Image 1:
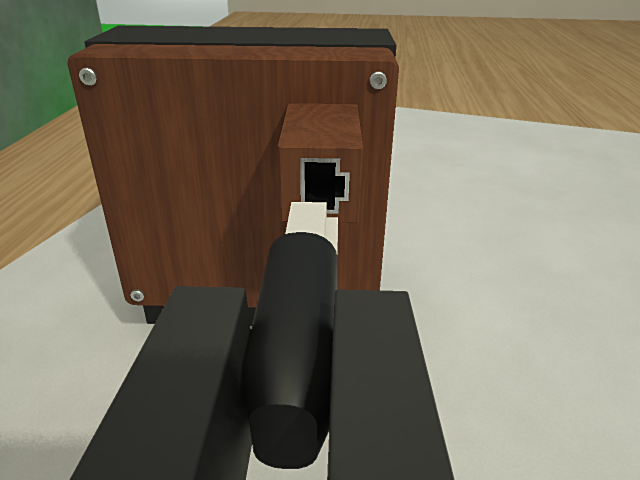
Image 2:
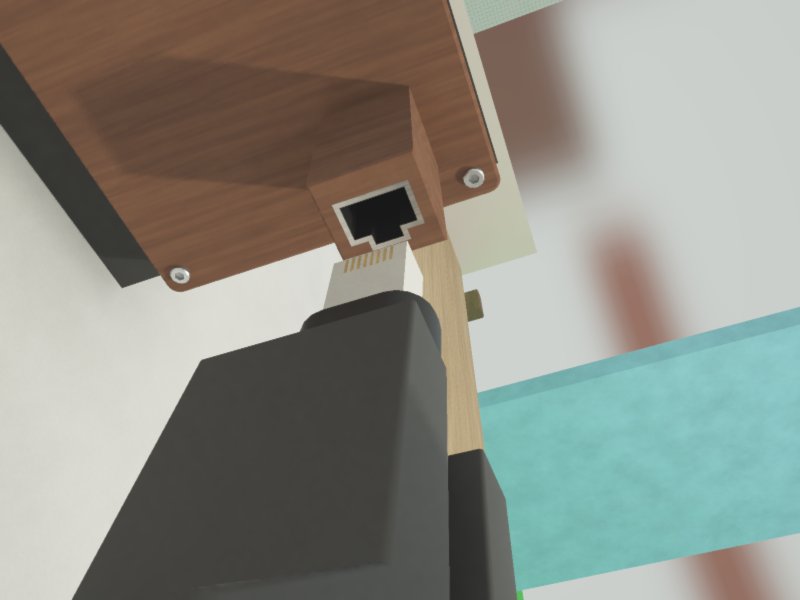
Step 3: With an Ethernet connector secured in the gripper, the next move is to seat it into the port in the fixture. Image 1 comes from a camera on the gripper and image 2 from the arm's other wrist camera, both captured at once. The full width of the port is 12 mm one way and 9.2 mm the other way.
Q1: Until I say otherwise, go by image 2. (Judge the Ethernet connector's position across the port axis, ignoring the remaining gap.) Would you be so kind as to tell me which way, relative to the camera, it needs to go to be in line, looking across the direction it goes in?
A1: Away from the camera
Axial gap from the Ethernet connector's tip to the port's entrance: 20.1 mm
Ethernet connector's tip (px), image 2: [378, 269]
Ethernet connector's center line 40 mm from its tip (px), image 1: [289, 394]
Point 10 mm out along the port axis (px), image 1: [319, 206]
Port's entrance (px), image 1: [320, 186]
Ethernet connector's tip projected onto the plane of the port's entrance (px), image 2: [380, 205]
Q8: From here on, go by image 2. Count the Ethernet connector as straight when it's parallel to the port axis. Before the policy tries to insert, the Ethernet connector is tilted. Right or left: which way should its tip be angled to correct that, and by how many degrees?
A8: Left, 3 degrees
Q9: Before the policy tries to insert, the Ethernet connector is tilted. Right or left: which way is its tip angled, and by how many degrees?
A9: Right, 3 degrees
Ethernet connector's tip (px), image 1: [309, 227]
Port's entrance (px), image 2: [378, 214]
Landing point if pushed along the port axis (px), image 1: [313, 182]
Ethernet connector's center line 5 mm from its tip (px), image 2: [376, 288]
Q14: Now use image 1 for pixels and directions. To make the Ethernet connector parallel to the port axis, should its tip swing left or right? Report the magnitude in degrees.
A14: Left, 1°
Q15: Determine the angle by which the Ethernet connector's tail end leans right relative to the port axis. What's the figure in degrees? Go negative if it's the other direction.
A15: -1
